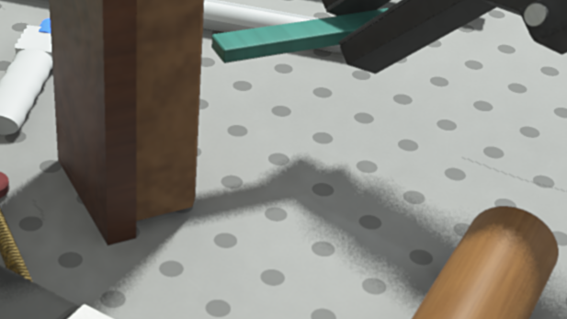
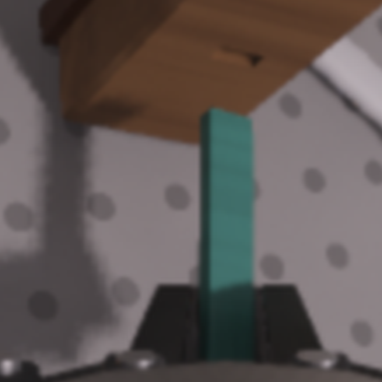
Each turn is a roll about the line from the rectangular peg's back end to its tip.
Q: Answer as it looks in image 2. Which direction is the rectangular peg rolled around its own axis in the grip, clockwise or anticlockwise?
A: Clockwise

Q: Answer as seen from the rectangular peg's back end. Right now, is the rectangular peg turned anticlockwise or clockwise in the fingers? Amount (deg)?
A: 31° clockwise

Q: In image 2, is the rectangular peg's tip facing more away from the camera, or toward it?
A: Away
